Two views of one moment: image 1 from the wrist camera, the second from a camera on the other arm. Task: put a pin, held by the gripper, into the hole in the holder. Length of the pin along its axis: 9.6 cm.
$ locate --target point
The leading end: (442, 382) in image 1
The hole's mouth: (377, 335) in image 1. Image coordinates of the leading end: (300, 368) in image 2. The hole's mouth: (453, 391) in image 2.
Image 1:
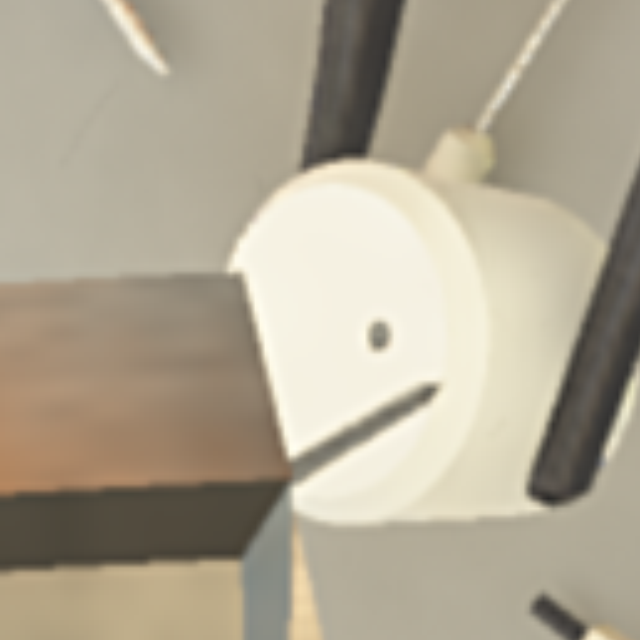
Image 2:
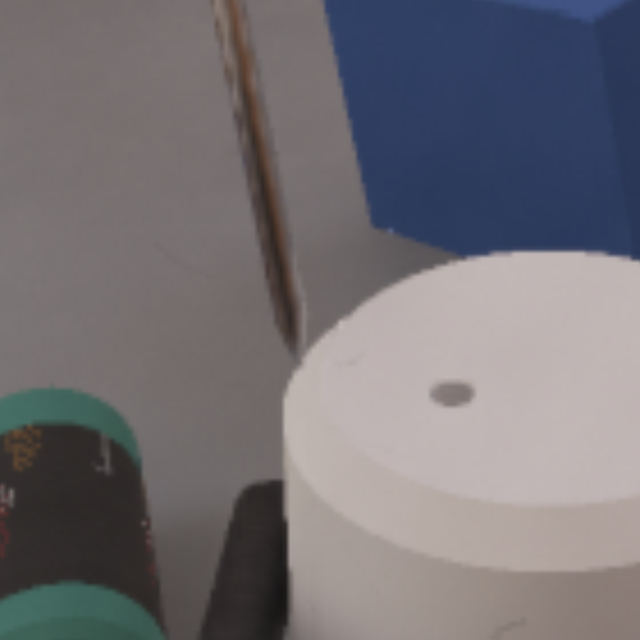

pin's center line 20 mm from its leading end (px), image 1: (294, 471)
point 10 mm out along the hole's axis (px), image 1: (297, 329)
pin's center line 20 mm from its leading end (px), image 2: (237, 48)
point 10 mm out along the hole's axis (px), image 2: (450, 246)
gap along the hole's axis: 1 mm
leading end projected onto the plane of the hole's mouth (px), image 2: (301, 388)
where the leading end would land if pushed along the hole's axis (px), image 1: (453, 382)

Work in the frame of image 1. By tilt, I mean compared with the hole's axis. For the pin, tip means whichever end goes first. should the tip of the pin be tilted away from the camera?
no

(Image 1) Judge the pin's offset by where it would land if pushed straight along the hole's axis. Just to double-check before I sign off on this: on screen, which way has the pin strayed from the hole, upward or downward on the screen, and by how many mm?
Downward, 4 mm

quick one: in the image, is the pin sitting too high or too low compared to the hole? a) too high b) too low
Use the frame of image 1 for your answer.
b

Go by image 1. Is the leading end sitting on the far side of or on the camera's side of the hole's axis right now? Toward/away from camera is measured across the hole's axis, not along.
camera's side

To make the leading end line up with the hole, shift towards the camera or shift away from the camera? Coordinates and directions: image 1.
away

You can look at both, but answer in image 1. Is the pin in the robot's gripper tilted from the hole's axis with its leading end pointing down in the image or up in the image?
up

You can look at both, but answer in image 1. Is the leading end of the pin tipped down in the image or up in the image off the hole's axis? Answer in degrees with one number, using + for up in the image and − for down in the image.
20

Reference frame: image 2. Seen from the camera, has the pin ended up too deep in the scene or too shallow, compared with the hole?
Too deep

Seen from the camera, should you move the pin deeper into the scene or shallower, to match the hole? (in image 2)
Shallower
